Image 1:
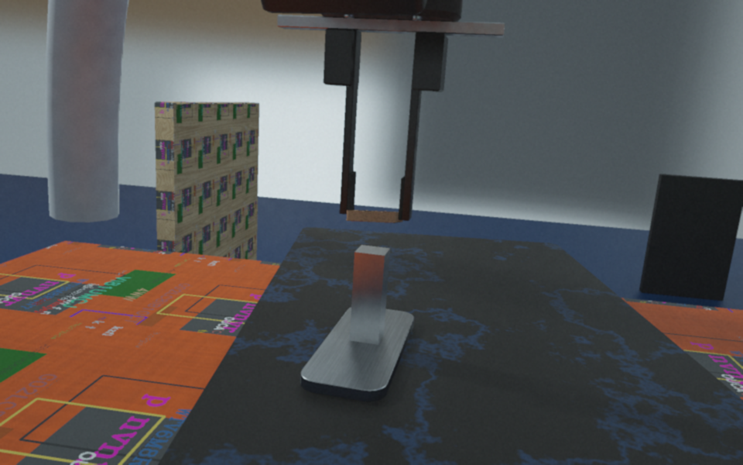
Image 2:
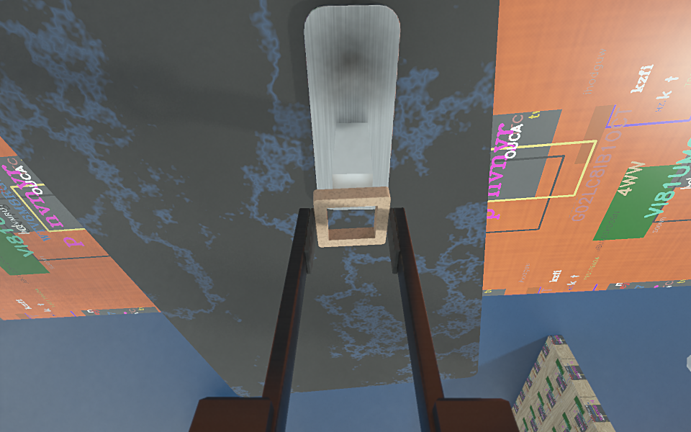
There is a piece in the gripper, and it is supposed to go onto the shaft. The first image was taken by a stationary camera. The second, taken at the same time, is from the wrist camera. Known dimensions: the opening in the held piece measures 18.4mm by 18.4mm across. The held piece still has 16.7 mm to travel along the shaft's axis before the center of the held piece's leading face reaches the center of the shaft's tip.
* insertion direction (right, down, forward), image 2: [0.01, -0.62, 0.78]
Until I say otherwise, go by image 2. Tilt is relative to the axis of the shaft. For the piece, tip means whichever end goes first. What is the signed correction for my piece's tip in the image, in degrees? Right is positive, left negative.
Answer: 3°
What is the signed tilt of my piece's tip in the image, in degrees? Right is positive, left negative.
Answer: -3°
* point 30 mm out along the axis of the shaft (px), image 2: [353, 238]
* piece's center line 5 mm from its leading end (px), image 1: [375, 212]
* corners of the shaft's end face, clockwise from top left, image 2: [332, 174], [373, 173], [371, 206], [333, 206]
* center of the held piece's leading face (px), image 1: [375, 221]
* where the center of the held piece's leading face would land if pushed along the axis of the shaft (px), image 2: [351, 188]
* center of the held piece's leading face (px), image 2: [351, 212]
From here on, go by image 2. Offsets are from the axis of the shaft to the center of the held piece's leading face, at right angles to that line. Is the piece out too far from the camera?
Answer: No
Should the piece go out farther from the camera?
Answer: Yes
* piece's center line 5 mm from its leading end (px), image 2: [351, 222]
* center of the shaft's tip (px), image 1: [372, 250]
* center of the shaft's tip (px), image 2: [352, 191]
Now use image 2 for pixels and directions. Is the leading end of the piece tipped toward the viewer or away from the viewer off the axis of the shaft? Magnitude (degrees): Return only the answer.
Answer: 10° toward
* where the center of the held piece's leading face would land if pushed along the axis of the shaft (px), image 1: [373, 250]
